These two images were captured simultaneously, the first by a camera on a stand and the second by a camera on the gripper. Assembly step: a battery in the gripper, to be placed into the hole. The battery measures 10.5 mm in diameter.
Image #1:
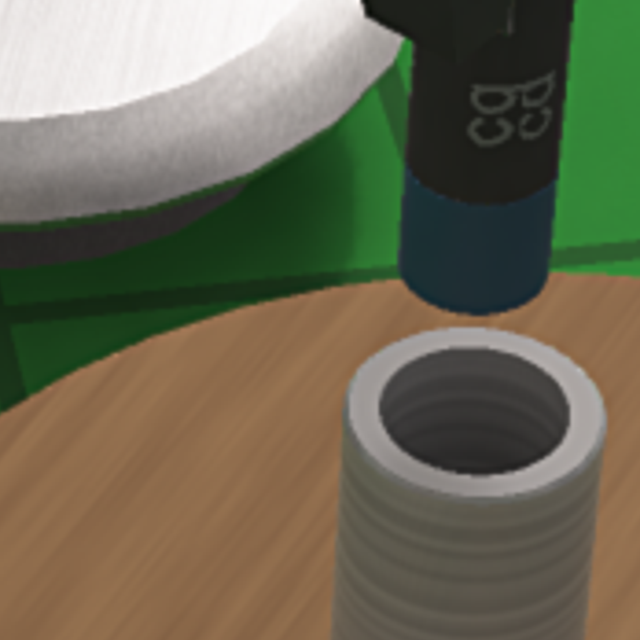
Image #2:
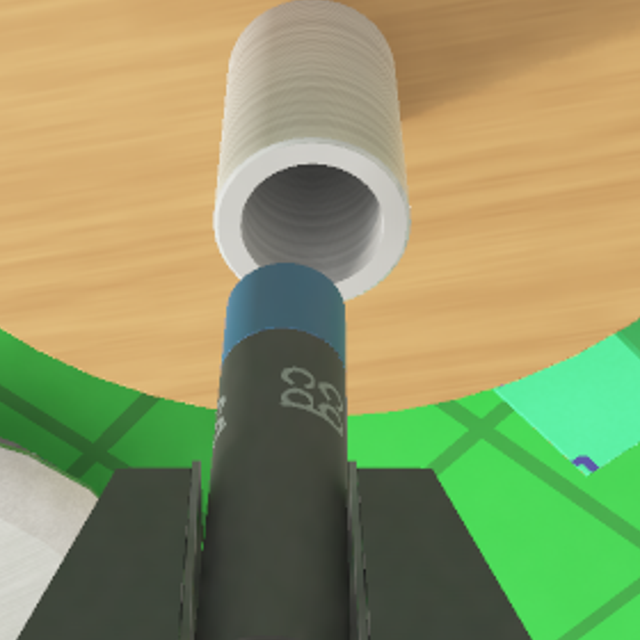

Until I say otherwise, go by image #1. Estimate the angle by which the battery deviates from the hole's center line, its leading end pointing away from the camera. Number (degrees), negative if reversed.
-1

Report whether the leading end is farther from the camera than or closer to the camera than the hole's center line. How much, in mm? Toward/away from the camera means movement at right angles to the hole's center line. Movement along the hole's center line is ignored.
Farther, 3.4 mm

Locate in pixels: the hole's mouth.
[474, 410]

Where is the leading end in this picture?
[472, 270]

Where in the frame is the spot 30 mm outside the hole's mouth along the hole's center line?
[501, 73]

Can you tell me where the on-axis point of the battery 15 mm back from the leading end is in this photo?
[486, 99]

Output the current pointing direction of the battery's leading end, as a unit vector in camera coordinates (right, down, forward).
[-0.03, 0.75, 0.66]

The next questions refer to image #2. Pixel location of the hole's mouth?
[312, 226]

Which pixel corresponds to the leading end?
[286, 310]

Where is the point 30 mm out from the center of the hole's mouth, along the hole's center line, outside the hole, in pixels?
[313, 430]

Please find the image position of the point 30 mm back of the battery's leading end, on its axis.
[276, 546]

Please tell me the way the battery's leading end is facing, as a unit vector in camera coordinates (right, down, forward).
[0.03, -0.54, 0.84]

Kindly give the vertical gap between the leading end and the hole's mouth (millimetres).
9.9 mm

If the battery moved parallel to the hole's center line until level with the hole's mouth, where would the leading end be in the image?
[287, 250]

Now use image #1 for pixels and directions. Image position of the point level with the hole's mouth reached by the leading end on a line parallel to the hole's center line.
[464, 377]

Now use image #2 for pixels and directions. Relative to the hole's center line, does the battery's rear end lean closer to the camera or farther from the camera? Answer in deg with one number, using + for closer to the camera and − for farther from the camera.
0
